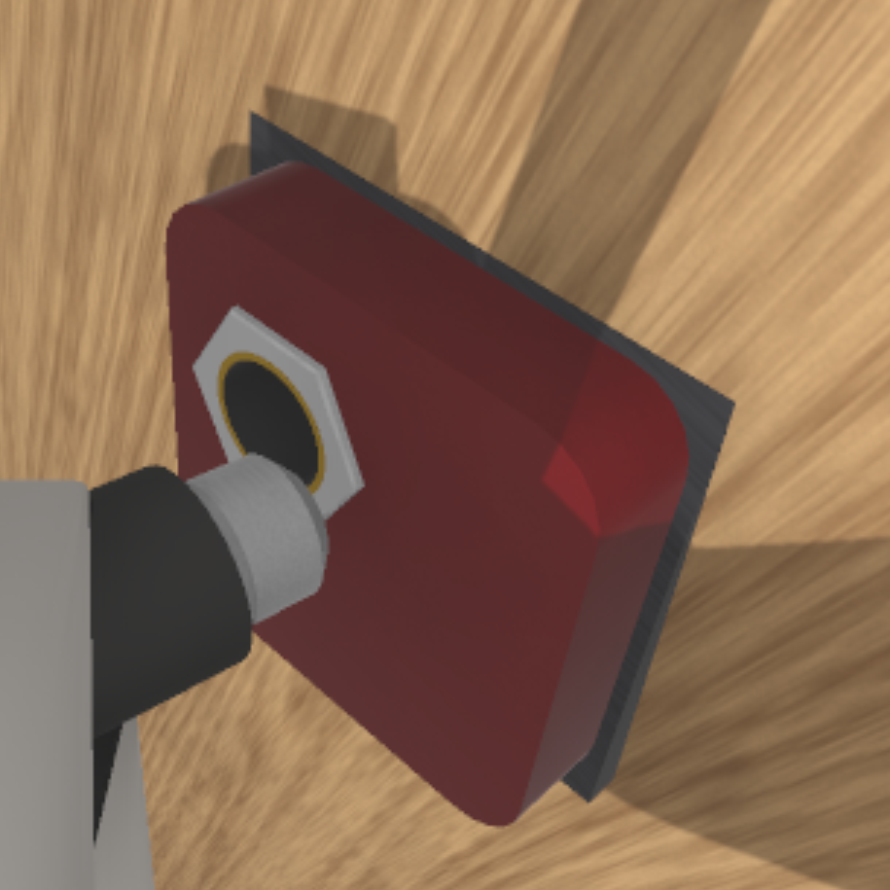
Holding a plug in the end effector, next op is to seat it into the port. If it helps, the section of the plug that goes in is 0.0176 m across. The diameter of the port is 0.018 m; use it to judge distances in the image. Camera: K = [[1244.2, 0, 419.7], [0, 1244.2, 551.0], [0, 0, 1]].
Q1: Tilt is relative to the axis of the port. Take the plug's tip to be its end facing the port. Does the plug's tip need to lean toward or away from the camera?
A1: It needs to lean away from the camera.

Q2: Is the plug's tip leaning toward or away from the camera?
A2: It's leaning toward the camera.

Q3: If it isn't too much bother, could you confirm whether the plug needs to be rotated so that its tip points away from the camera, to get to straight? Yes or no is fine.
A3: Yes

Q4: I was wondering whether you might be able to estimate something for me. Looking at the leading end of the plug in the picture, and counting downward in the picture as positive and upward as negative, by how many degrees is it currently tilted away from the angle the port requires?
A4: +7°

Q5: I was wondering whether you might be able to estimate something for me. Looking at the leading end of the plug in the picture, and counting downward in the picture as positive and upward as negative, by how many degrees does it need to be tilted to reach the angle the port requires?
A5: -7°

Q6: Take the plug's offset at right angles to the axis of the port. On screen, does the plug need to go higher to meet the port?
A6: Yes

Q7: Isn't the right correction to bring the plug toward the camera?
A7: No

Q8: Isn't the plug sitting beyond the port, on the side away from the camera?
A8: No
